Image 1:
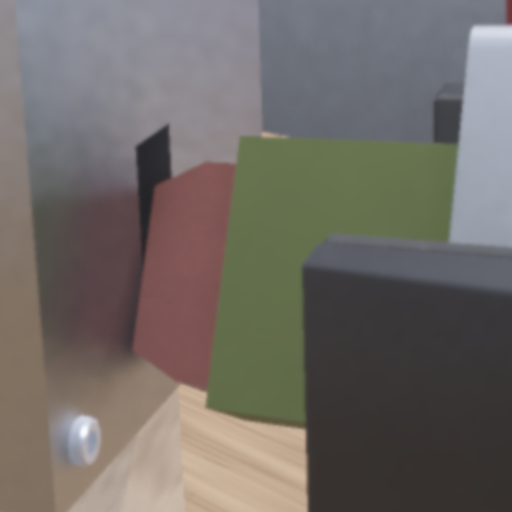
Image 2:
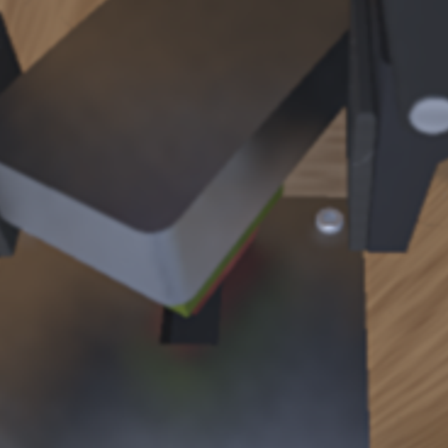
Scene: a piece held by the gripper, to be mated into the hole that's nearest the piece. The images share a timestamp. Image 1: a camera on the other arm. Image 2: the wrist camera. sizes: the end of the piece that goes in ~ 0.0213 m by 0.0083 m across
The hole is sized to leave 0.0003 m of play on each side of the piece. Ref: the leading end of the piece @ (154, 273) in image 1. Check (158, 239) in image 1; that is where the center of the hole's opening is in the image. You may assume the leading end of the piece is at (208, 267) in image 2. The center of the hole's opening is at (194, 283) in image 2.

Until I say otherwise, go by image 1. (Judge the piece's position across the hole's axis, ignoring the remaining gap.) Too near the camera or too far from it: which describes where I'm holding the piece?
Too near the camera.
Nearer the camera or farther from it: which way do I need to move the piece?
Farther from it.
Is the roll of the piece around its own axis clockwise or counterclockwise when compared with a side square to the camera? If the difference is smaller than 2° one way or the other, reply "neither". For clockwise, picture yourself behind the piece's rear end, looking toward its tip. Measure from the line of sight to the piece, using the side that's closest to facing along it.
clockwise
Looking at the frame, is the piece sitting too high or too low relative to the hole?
Too low
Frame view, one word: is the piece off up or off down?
down
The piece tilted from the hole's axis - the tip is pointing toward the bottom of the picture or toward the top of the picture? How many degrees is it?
0°
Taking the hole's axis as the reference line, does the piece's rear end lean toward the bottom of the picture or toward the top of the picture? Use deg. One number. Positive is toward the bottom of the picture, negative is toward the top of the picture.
0
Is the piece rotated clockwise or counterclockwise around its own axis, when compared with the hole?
clockwise
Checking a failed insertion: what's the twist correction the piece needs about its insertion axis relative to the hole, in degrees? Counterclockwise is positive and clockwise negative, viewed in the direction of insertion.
30°
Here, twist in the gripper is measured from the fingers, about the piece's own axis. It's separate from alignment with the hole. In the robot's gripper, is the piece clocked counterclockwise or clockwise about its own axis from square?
clockwise
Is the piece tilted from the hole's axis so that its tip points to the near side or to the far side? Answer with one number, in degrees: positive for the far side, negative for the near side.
-1
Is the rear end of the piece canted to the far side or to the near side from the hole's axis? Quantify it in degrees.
far side, 1°
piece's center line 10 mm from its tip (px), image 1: (254, 282)
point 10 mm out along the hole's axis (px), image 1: (256, 248)
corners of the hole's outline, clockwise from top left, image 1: (135, 146), (169, 122), (179, 325), (147, 358)
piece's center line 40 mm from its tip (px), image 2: (170, 77)
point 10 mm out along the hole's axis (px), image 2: (186, 245)
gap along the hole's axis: 0 mm
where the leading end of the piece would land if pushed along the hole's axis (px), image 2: (208, 268)
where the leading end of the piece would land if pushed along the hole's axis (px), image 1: (151, 273)
